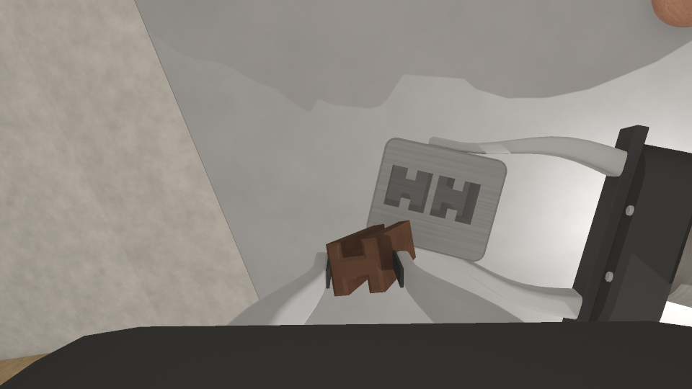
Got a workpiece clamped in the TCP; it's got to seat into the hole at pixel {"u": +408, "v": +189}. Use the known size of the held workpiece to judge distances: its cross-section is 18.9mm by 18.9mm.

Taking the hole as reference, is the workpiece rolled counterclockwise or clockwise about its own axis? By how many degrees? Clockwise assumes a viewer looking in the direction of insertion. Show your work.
Across its tip, its midline runs from (392, 224) to (397, 256)
Matched to the hole, that would run from (398, 225) to (391, 256)
So it's rolled about 24° counterclockwise
=> counterclockwise, 24°

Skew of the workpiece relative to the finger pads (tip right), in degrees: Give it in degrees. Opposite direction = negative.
19

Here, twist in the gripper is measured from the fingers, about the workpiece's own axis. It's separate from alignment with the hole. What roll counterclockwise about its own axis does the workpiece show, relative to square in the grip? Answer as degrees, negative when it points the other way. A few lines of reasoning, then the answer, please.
Across its tip, its midline runs from (392, 224) to (397, 256)
Square in the fingers, that would run from (394, 224) to (395, 256)
So it's rolled about 9° counterclockwise
=> 9

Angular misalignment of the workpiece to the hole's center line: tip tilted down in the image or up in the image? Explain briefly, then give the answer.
Tip at (394, 240)
50 mm back along its center line: (368, 258)
If it were straight, that would be at (391, 266)
The difference has a component of 6.5 px up in the image
At about 2.51 px/mm, that's 6.5 / 2.51 = 2.6 mm
Its tail end leans asin(2.6 / 50) = 3° that way, so its tip points down in the image
=> down

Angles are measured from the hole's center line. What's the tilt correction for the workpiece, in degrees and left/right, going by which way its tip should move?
10° left

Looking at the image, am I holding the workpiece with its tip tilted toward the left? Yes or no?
No

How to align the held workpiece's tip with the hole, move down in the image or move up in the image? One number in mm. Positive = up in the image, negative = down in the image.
26.0

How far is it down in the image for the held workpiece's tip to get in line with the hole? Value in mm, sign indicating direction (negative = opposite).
-26.0
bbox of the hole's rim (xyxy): [384, 165, 432, 212]
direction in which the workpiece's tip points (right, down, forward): [0.32, -0.03, 0.95]
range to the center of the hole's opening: 21.3 cm

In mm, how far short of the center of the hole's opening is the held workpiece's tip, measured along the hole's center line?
Hard to tell when looking along the axis: about 0 to 17 mm. A side view would settle it.
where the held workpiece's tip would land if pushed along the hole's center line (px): (395, 237)
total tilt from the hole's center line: 11°
